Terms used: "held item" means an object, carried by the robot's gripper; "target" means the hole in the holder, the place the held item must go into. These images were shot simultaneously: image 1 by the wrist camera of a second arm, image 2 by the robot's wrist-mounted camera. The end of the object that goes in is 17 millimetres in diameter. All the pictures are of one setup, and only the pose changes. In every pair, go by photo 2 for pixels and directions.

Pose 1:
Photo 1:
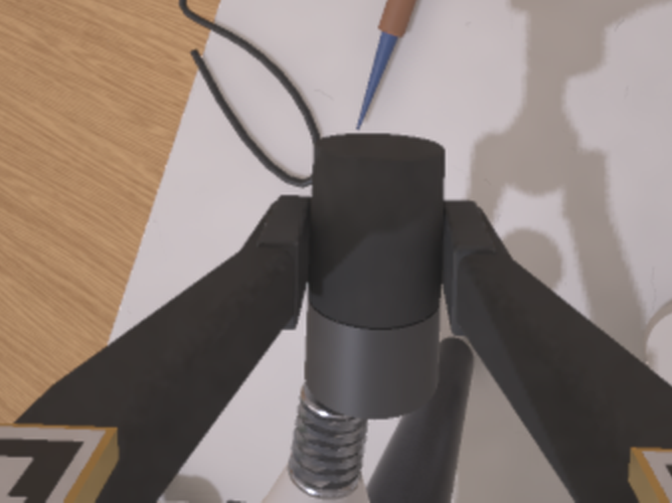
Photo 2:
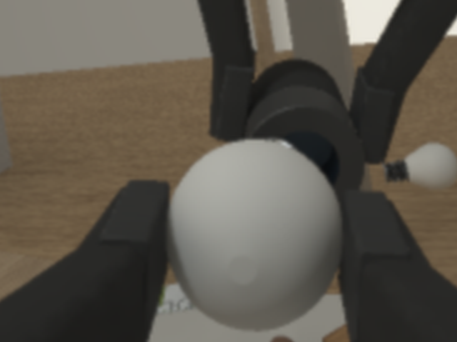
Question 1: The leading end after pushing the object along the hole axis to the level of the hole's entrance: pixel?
x=272, y=163

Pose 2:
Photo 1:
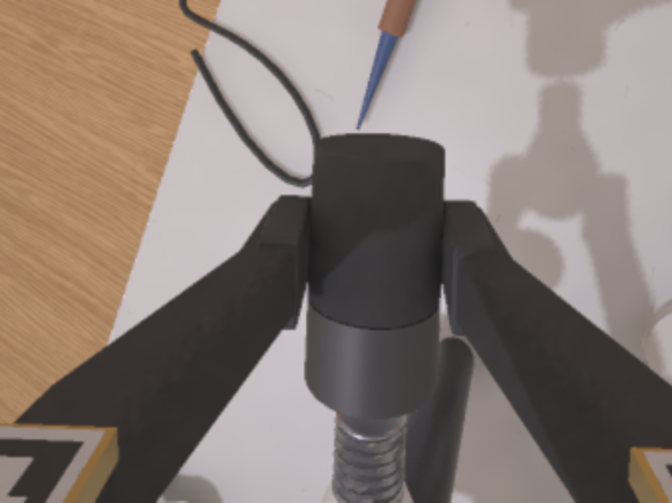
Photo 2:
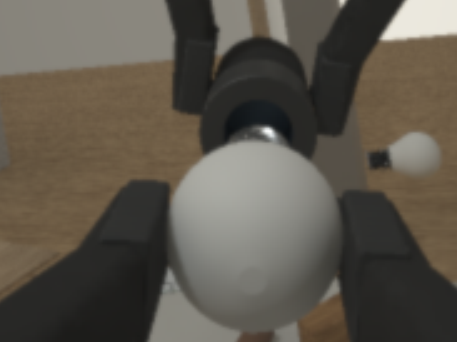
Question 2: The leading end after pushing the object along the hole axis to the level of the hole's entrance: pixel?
x=257, y=143

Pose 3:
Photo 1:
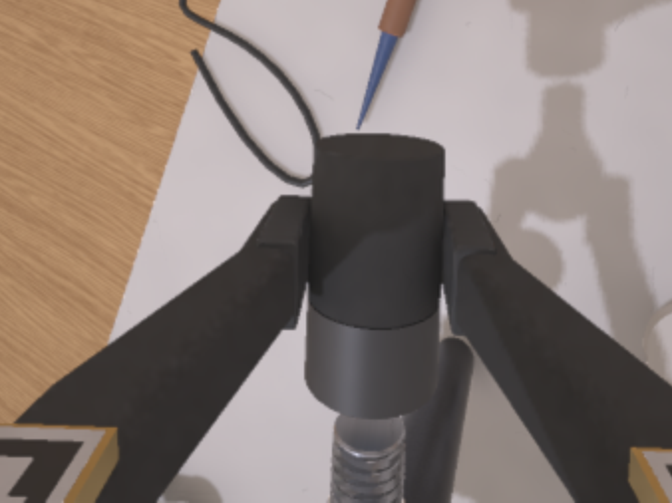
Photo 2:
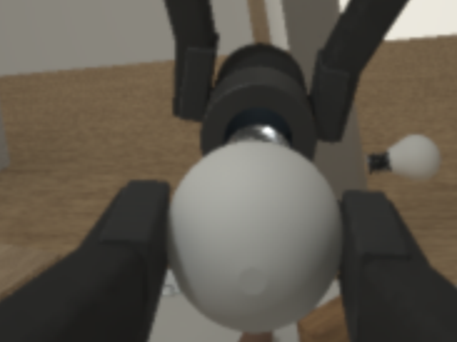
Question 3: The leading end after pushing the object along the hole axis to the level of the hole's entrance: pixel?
x=257, y=141
